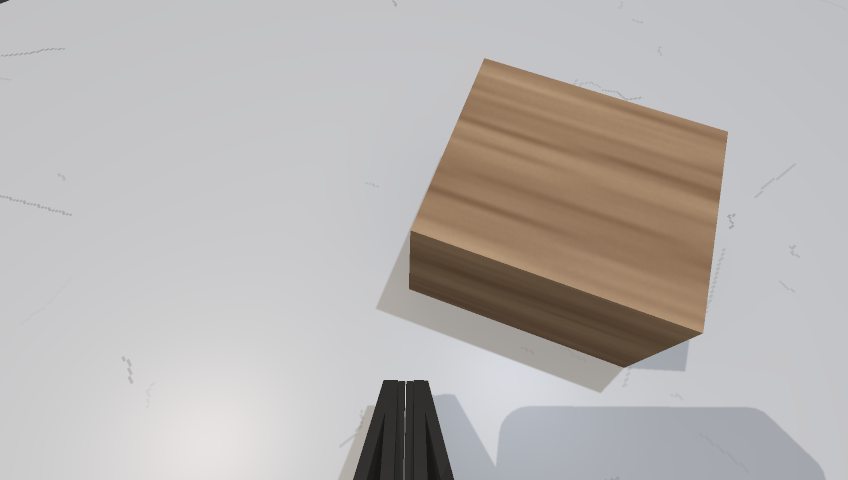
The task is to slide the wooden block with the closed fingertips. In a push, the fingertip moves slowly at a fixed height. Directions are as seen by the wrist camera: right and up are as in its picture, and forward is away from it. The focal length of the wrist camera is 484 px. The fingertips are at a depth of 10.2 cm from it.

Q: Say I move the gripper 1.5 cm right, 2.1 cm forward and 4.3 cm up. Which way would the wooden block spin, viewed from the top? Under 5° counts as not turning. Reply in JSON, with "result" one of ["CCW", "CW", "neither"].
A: {"result": "CW"}
